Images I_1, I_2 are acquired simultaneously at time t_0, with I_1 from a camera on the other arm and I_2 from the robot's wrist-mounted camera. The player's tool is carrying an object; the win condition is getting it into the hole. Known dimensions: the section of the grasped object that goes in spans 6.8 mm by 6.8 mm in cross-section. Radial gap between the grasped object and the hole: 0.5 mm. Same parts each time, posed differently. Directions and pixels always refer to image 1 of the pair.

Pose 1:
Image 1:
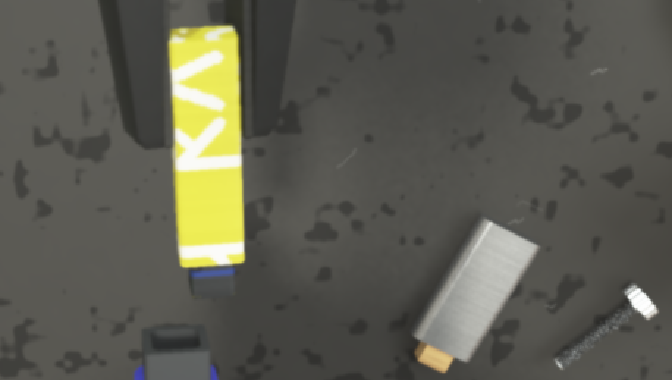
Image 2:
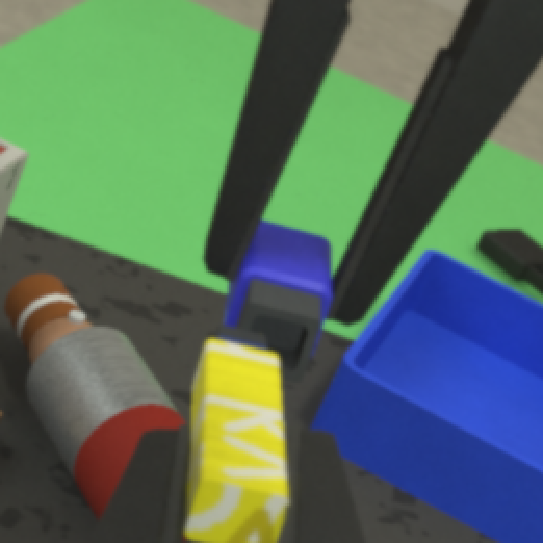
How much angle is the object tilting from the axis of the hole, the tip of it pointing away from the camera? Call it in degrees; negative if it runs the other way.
6

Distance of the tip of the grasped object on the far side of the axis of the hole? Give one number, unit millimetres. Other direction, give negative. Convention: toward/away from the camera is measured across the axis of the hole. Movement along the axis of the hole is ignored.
-2.2

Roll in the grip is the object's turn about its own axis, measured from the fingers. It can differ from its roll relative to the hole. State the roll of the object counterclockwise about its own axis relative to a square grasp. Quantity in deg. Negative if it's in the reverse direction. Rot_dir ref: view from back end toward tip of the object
-16

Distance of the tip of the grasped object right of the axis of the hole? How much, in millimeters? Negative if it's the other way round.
6.0

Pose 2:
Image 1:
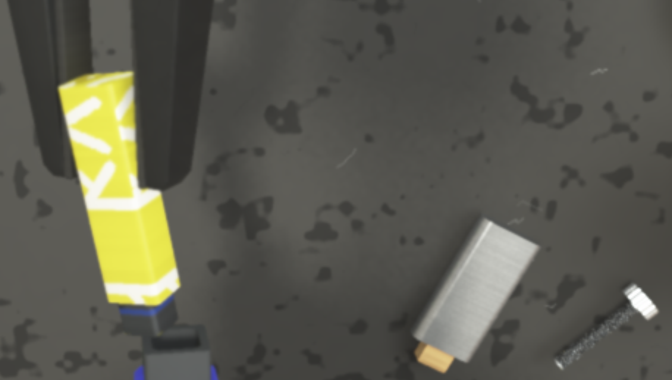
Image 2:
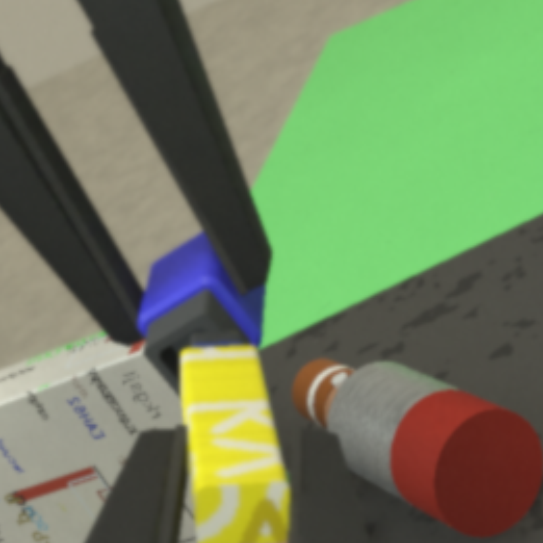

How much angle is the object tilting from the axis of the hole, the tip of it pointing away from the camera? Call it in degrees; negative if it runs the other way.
1

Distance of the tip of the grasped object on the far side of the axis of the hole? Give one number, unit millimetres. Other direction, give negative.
-0.5

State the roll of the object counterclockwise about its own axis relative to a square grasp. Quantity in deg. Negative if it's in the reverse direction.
0

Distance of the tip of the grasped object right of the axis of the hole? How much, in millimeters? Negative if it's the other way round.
-3.7

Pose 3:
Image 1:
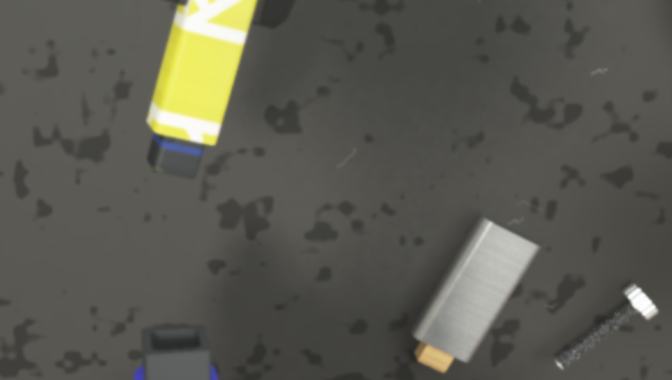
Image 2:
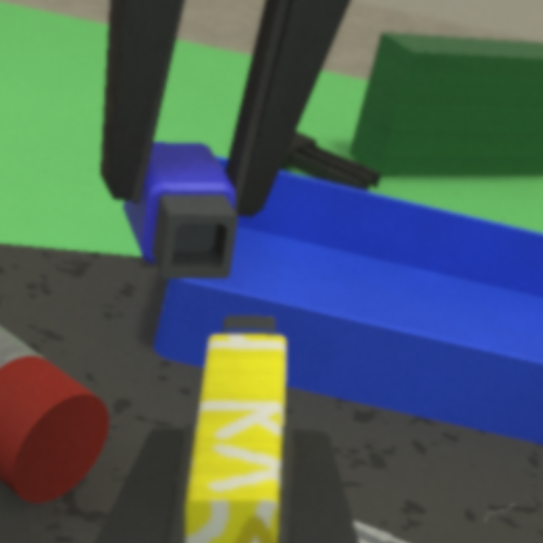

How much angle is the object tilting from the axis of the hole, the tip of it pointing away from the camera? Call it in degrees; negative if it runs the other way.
-2

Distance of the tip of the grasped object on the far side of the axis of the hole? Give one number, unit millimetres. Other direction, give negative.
-1.4

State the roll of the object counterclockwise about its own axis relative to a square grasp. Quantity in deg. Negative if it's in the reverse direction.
0

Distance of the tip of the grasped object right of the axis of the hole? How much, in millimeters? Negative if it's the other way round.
0.0

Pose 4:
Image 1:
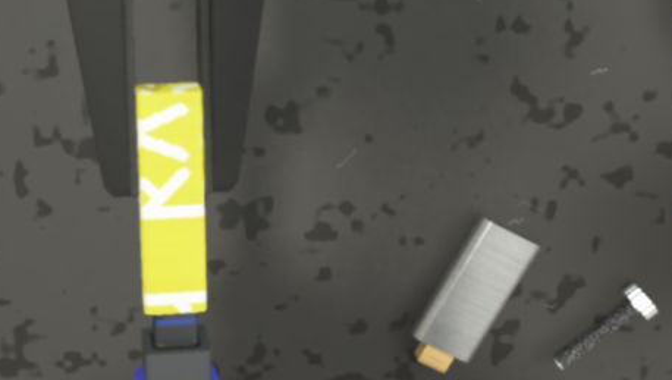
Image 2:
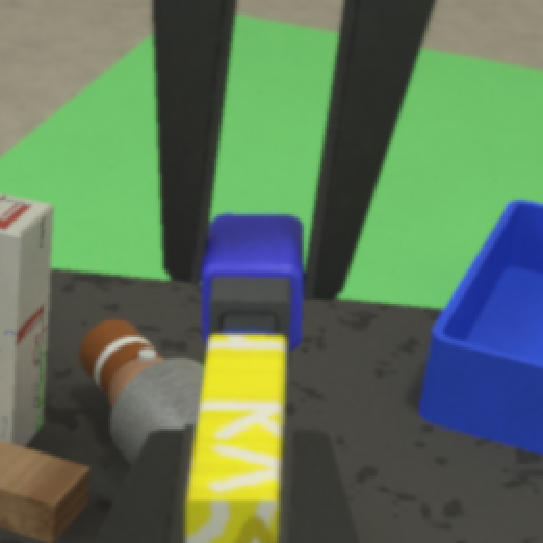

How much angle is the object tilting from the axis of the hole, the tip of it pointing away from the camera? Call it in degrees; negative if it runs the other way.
0

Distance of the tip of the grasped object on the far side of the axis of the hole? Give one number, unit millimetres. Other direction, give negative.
0.0

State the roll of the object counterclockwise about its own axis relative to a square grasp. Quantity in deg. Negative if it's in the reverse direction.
0

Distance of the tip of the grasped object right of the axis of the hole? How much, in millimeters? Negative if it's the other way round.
0.0

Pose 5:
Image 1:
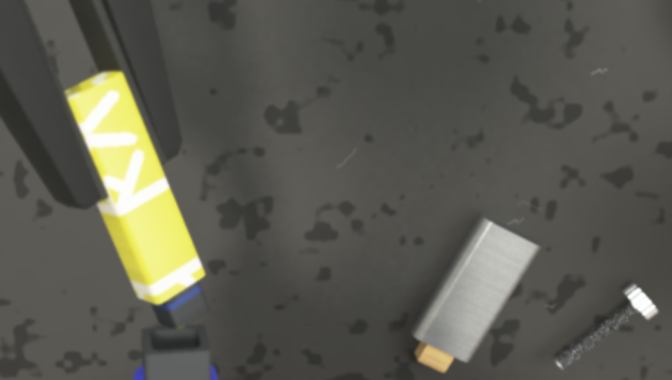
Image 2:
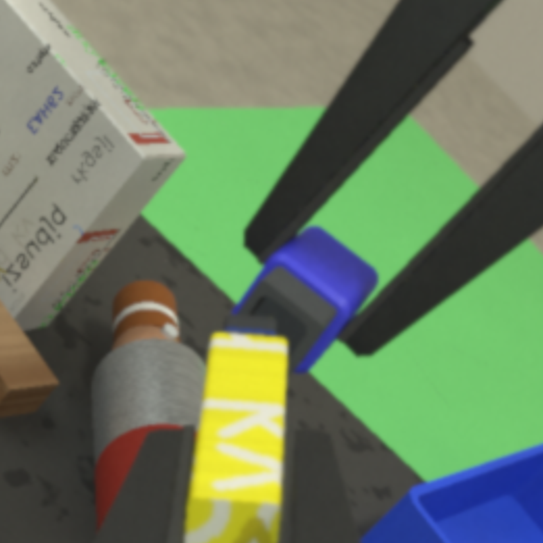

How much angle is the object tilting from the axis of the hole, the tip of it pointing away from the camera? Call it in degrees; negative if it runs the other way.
2

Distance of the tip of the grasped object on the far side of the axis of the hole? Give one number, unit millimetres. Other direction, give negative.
1.1

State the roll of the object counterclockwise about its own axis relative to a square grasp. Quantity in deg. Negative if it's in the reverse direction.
-4

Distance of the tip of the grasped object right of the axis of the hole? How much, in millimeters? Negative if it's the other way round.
1.6
